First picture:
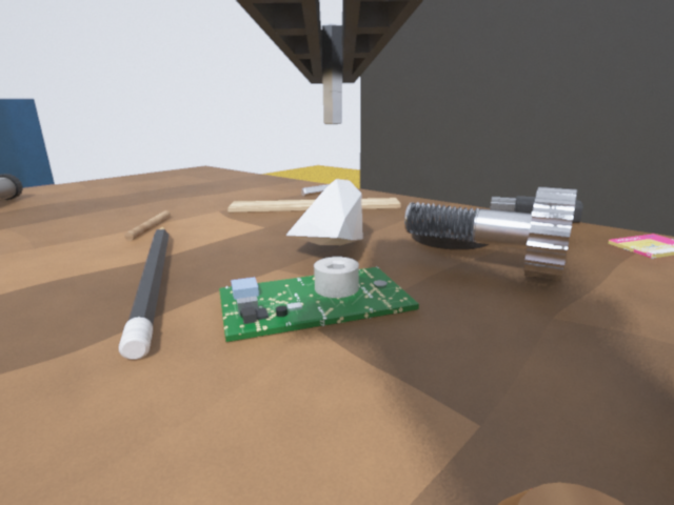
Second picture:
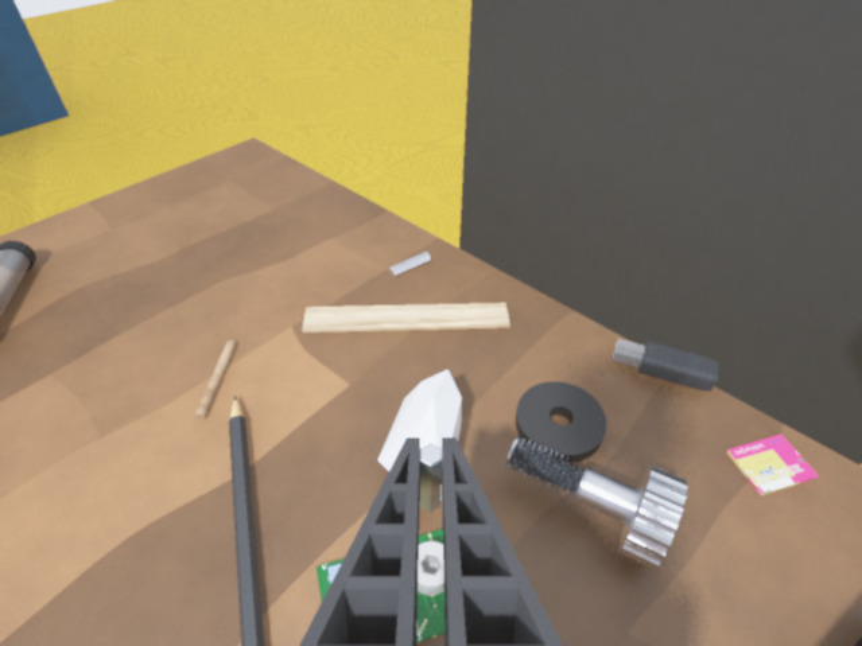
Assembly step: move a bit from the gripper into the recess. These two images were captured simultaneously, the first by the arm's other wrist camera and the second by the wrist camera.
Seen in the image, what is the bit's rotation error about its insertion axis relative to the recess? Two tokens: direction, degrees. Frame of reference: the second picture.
clockwise 17
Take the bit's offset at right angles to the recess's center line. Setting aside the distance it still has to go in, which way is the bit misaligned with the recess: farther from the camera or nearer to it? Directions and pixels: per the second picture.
Nearer
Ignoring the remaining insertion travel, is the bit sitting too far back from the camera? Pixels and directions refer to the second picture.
No.
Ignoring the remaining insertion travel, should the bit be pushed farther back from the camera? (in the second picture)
Yes.
